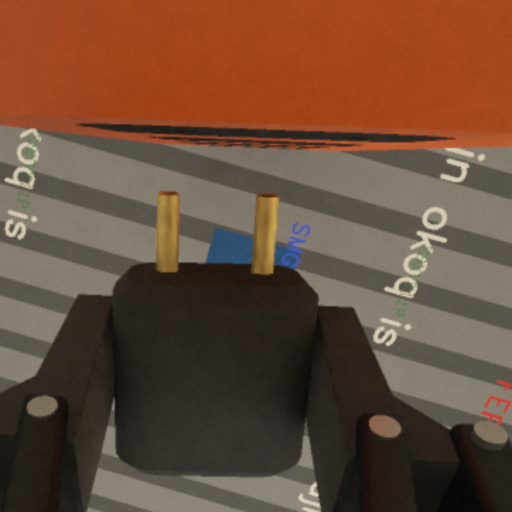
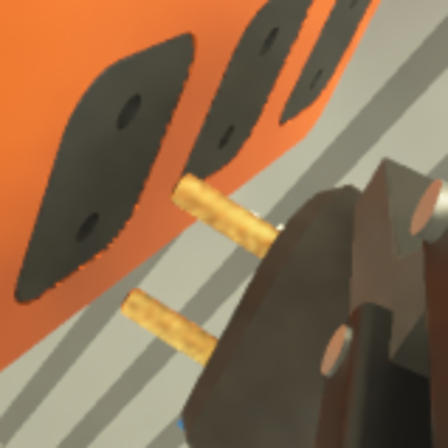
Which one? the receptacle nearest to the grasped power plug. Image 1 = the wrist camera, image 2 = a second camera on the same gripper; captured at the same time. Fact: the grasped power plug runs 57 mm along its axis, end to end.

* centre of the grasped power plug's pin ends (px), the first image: (218, 192)
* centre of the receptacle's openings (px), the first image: (252, 141)
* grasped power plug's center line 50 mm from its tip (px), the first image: (207, 425)
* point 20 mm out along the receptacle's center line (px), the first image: (244, 250)
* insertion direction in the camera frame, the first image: [0.04, -0.94, -0.33]
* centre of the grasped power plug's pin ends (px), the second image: (151, 245)
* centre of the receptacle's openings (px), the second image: (107, 172)
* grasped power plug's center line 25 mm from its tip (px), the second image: (308, 344)
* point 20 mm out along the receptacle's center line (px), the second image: (232, 257)
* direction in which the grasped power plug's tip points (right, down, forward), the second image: [-0.84, -0.54, 0.04]
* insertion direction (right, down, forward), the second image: [-0.83, -0.56, 0.05]
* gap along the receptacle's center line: 9 mm
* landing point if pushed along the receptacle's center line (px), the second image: (95, 206)
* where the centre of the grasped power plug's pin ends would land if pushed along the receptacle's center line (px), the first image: (221, 140)
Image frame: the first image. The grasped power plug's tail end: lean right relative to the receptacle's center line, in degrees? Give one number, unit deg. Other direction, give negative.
1
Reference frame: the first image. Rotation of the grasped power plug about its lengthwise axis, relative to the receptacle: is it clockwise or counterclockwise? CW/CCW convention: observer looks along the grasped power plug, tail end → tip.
clockwise
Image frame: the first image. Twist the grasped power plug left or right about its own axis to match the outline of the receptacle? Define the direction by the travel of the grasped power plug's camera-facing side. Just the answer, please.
left
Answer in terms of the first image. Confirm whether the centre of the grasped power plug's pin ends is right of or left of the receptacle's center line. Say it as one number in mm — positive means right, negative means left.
-6
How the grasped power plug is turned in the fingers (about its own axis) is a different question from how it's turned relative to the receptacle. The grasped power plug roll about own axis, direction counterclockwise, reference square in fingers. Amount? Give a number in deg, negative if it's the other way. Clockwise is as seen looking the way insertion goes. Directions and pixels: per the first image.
-4
